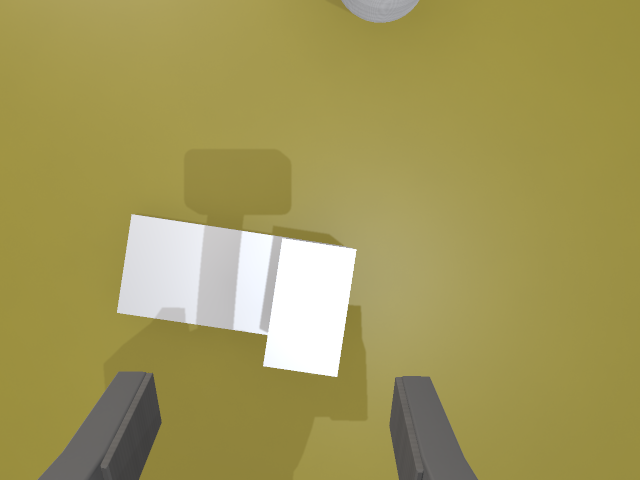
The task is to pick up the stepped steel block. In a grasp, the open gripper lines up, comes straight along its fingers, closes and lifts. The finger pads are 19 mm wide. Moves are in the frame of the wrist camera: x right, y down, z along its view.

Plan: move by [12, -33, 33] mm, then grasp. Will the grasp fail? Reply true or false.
false

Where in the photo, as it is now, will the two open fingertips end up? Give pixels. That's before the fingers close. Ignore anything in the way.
[224, 273] and [409, 277]

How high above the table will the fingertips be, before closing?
49 mm

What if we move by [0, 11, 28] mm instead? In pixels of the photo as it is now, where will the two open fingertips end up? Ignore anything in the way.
[187, 401] and [379, 404]

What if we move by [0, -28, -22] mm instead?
[124, 313] and [406, 318]

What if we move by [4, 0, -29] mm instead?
[127, 445] and [431, 449]

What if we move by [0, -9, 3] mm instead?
[161, 364] and [390, 368]

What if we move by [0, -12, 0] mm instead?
[158, 355] and [391, 359]

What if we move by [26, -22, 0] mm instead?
[249, 322] and [482, 326]

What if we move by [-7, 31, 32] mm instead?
[171, 451] and [357, 454]
